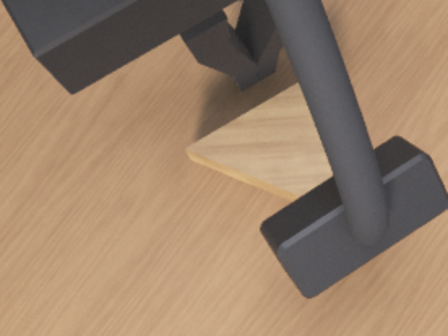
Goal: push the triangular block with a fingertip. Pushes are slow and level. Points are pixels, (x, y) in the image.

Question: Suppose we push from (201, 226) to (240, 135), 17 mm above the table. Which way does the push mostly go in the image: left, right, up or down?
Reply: up

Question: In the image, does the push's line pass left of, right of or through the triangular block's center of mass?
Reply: Left of it

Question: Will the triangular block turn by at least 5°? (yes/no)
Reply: yes
